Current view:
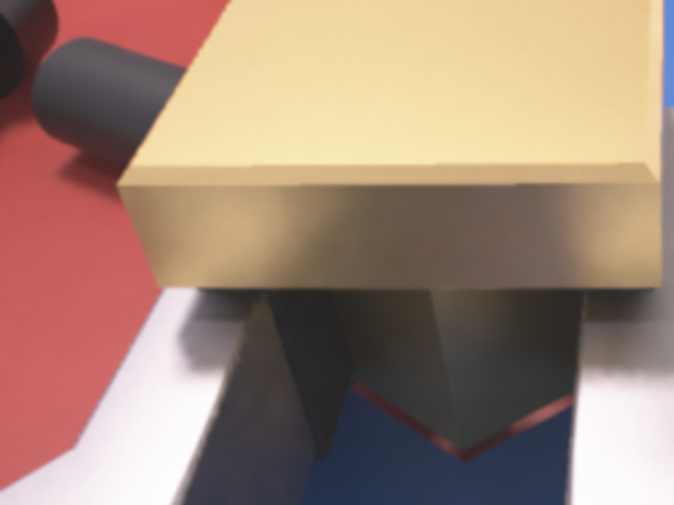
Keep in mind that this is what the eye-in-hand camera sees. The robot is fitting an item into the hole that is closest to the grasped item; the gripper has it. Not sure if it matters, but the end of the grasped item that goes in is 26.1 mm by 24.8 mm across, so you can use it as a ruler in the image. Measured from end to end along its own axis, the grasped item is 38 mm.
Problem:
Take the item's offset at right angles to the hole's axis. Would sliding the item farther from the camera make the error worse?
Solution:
No

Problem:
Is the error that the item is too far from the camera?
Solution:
No
